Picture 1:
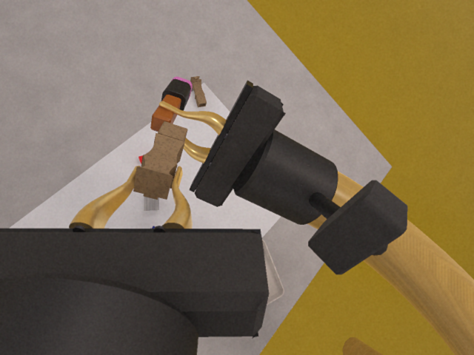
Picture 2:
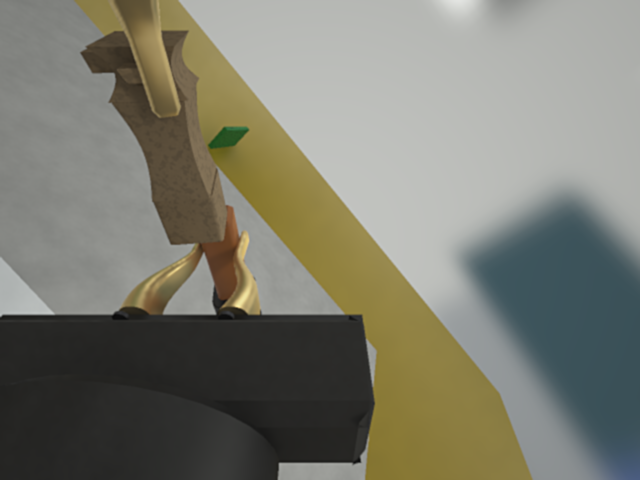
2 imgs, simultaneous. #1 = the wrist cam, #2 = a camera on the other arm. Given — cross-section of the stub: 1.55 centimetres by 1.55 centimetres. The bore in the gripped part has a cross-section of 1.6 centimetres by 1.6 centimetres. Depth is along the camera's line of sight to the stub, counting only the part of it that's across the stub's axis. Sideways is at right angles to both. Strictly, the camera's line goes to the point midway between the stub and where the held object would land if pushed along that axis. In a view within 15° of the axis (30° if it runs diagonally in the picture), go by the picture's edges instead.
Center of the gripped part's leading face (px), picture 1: [173, 135]
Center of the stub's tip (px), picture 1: [160, 125]
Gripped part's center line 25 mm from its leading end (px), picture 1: [167, 150]
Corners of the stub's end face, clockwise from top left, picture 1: [153, 117], [168, 121], [165, 133], [152, 129]
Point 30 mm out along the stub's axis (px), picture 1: [150, 142]
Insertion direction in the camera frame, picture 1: [-0.02, -0.60, 0.80]
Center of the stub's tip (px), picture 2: [214, 213]
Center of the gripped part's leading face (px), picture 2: [200, 227]
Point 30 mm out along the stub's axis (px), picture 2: [198, 150]
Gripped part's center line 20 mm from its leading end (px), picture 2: [187, 185]
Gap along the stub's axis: 3 mm
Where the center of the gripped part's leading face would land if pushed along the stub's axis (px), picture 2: [202, 232]
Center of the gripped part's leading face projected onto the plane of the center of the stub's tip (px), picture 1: [174, 133]

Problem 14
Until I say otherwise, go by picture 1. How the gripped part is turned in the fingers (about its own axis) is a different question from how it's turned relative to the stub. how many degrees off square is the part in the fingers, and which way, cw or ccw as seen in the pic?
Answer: 18.9° cw

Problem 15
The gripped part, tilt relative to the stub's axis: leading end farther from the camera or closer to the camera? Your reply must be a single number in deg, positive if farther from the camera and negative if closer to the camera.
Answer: 0.1

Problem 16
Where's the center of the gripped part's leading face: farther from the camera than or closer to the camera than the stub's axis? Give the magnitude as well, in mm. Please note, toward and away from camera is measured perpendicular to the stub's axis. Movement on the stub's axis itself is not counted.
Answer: 1 mm farther

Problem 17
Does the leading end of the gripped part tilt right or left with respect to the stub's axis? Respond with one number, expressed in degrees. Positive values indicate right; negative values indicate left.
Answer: 0.0
